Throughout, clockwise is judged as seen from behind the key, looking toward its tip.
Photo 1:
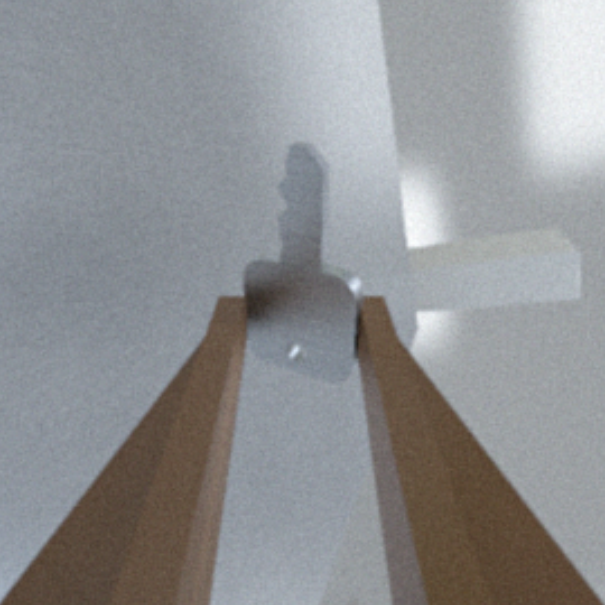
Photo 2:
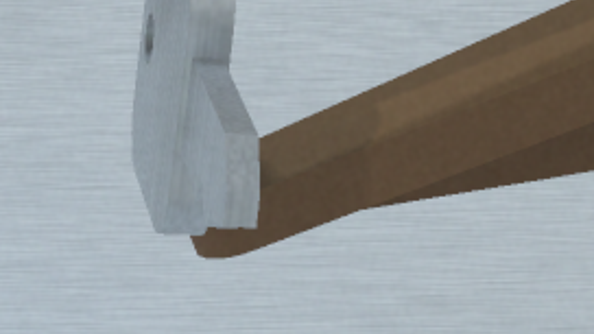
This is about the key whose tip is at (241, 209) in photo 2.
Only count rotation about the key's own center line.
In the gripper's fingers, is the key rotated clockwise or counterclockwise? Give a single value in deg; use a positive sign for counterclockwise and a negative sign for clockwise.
27
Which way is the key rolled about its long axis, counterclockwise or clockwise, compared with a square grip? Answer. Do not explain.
Counterclockwise
